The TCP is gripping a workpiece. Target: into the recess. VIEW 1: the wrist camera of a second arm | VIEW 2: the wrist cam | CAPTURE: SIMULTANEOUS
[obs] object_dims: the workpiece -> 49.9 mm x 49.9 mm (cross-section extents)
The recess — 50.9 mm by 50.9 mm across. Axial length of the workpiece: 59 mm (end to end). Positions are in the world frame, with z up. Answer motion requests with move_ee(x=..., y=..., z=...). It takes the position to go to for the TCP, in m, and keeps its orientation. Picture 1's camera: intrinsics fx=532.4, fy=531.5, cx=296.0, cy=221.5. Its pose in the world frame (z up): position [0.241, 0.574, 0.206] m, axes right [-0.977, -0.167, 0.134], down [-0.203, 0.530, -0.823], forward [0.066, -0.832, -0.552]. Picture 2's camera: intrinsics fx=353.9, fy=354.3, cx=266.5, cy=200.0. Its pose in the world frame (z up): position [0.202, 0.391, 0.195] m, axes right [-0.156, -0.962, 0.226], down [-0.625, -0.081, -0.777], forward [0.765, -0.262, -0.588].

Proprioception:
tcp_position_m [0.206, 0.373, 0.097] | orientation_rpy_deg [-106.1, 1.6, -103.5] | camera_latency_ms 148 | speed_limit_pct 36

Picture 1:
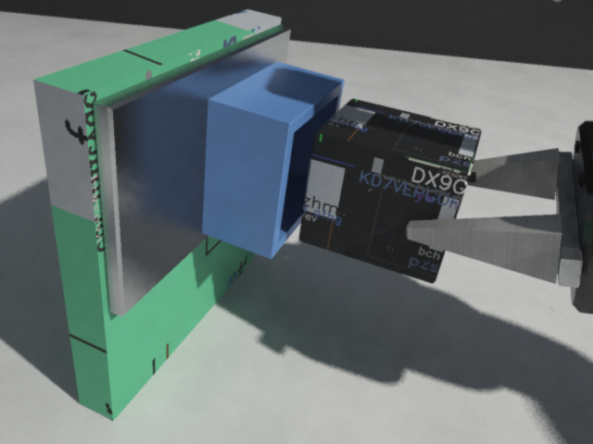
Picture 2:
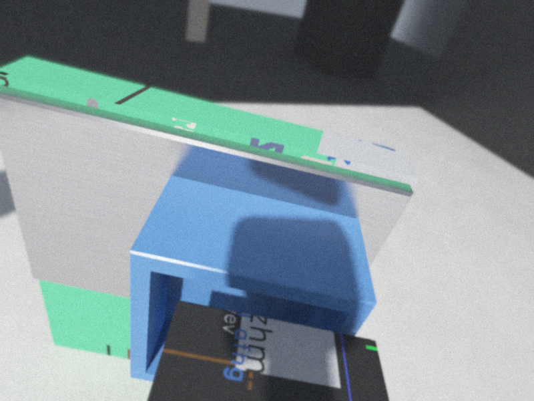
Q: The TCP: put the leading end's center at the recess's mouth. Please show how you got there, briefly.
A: Now at [0.206, 0.373, 0.097]
Move by [0.006, 0.006, 0.002]
x: 0.206 + 0.006 = 0.212
y: 0.373 + 0.006 = 0.379
z: 0.097 + 0.002 = 0.099
So: move_ee(x=0.212, y=0.379, z=0.099)

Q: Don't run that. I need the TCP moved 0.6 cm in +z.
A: move_ee(x=0.206, y=0.373, z=0.103)
